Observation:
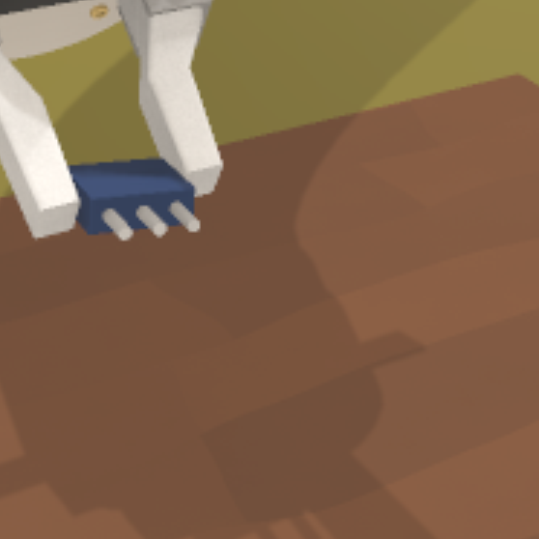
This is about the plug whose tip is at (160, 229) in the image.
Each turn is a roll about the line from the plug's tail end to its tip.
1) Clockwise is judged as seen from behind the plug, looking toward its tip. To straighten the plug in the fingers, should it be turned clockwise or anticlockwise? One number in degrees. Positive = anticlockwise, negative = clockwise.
-8.6
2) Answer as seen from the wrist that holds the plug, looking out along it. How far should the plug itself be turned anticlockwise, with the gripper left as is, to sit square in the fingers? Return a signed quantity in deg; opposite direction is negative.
-8.6
